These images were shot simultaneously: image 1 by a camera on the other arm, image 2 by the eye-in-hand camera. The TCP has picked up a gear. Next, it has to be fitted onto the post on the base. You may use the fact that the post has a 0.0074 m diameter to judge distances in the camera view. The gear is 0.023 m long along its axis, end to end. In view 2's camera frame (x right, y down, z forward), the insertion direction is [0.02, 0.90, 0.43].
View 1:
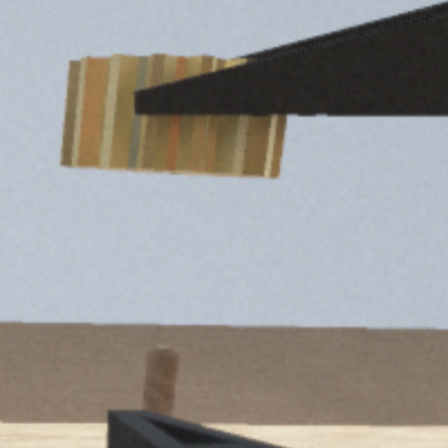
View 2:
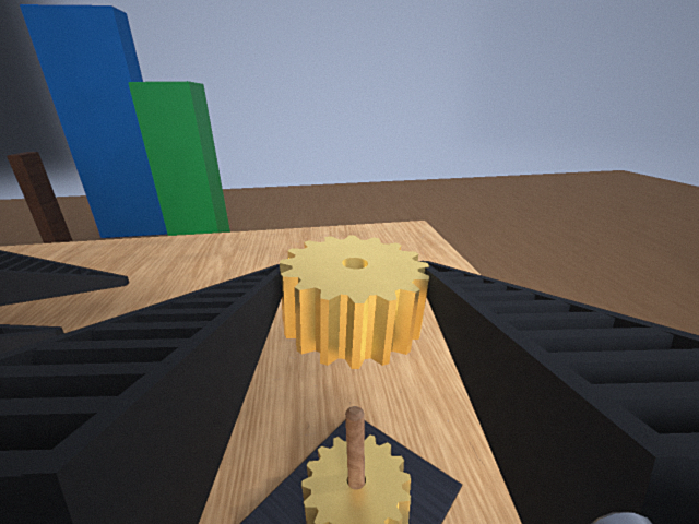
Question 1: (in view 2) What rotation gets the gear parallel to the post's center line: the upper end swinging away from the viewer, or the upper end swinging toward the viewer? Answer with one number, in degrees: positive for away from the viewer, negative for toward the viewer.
1

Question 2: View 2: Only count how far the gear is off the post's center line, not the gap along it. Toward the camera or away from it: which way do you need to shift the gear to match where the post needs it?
Toward

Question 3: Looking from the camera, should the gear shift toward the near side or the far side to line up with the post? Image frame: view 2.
Near side

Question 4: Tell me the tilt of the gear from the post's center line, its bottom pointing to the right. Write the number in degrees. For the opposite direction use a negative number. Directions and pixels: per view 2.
-4

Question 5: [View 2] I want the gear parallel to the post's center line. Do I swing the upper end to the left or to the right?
left
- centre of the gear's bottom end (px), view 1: (166, 172)
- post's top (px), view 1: (164, 347)
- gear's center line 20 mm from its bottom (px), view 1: (177, 79)
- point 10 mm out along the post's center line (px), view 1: (168, 304)
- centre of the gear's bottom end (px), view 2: (352, 320)
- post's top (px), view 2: (354, 410)
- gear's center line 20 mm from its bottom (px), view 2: (354, 269)
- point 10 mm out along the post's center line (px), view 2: (354, 391)
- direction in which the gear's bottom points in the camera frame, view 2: [-0.05, 0.89, 0.45]
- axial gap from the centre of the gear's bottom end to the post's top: 39.8 mm
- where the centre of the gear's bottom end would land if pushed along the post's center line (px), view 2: (354, 403)
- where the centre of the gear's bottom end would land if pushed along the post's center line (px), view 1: (149, 346)

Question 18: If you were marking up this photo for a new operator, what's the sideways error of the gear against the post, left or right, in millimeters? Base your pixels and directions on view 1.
Left, 3.3 mm
